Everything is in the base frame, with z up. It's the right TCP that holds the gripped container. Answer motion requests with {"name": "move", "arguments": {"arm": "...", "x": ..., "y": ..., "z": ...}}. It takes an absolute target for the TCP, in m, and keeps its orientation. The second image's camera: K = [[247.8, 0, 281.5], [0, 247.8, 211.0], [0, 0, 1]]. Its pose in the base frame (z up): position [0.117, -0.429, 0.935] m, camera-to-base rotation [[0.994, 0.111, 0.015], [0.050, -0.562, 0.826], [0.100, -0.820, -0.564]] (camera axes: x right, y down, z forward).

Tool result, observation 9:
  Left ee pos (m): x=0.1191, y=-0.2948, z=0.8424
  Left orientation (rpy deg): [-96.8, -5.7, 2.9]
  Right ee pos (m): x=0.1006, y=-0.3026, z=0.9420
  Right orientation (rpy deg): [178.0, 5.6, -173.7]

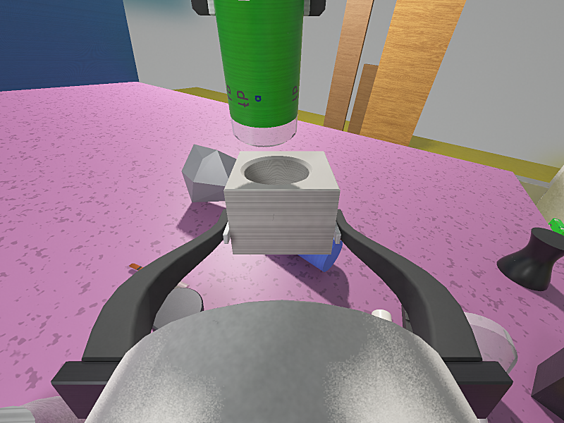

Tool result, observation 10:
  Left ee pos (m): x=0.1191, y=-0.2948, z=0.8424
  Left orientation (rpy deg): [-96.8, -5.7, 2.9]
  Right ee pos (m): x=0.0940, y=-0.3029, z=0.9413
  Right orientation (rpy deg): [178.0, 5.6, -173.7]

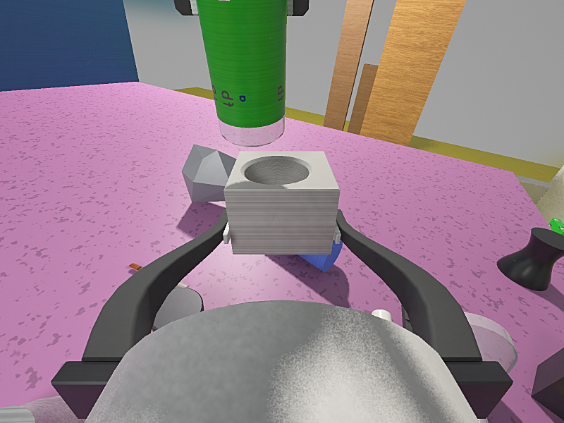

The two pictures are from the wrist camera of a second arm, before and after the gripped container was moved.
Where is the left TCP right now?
x=0.1191, y=-0.2948, z=0.8424
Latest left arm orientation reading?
[-96.8, -5.7, 2.9]
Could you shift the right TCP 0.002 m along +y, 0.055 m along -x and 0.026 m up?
{"name": "move", "arguments": {"arm": "right", "x": 0.0390, "y": -0.3009, "z": 0.9673}}
